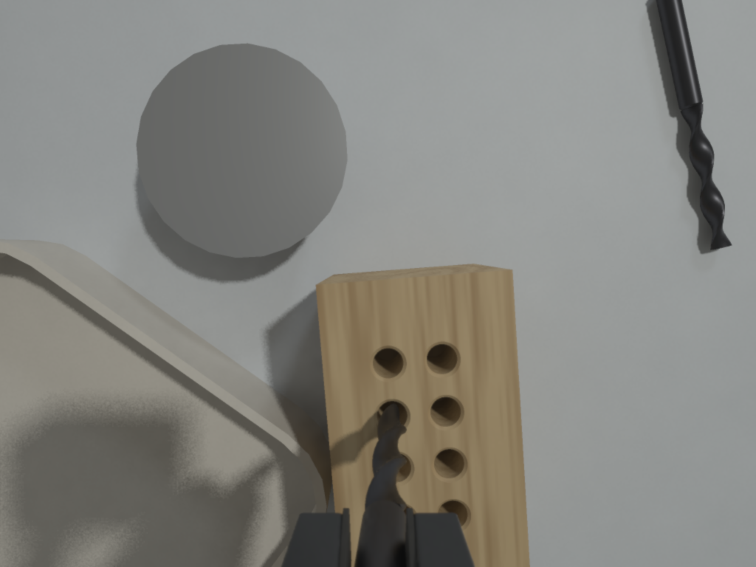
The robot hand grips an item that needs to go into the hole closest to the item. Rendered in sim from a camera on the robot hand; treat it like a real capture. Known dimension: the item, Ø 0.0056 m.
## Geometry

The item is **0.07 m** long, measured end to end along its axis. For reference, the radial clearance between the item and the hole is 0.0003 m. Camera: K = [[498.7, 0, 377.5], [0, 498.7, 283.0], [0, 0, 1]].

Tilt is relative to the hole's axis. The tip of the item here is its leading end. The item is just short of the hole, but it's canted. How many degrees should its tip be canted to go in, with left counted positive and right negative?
+3°

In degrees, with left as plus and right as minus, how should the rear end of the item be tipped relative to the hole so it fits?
-3°
